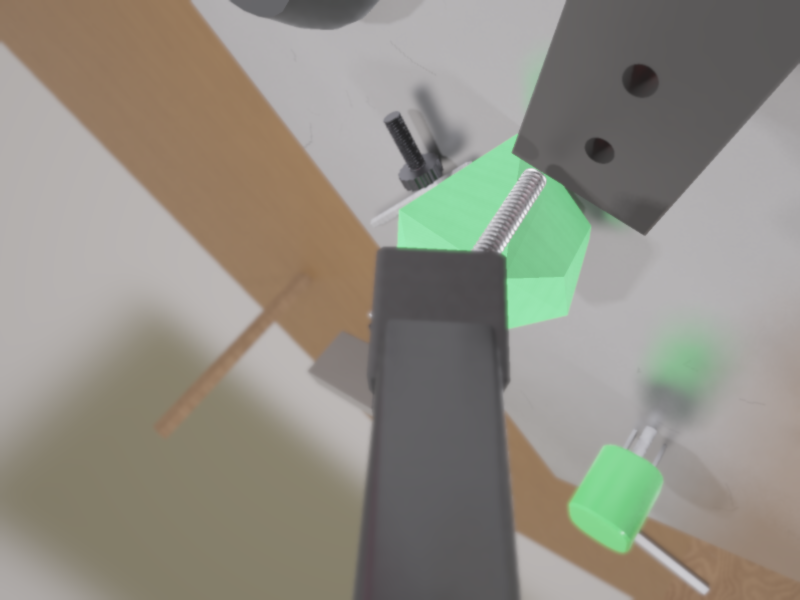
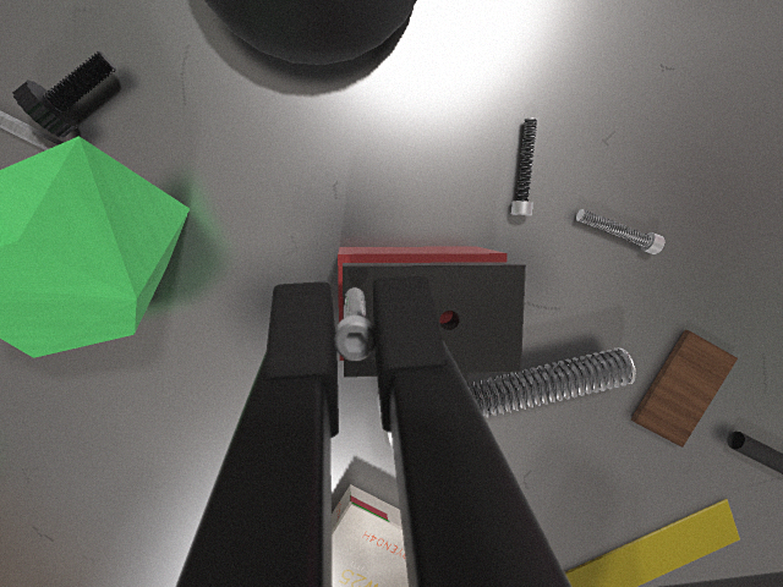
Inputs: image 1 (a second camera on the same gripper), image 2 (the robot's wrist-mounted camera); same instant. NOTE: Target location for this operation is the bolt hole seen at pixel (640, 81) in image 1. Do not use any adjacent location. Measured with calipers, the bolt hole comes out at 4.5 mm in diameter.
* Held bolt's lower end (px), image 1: (535, 177)
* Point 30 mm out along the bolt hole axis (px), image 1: (503, 256)
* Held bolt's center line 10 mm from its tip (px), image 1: (504, 224)
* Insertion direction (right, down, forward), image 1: [0.60, -0.72, 0.34]
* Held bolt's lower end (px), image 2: (354, 296)
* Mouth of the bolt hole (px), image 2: (449, 320)
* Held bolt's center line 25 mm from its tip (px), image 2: (355, 335)
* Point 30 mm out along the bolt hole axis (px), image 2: (488, 360)
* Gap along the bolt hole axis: 3 mm
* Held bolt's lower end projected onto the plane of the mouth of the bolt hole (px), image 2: (354, 294)
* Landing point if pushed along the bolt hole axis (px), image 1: (546, 164)
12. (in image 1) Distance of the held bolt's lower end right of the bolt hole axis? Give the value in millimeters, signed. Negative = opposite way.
-3
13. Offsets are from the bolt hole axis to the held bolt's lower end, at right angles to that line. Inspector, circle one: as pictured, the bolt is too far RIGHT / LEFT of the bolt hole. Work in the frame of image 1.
Left
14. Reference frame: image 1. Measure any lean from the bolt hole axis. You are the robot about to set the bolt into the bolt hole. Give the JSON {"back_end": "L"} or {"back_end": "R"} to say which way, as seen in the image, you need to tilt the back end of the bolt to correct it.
{"back_end": "L"}
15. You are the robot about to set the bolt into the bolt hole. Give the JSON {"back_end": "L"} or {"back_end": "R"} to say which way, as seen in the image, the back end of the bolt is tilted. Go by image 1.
{"back_end": "R"}
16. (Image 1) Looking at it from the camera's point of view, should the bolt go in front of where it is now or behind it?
front
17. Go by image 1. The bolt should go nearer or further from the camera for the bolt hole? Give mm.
Nearer, 21 mm.
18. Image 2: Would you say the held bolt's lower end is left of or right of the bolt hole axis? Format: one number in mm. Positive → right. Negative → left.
-21
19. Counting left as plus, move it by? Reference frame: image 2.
-21 mm
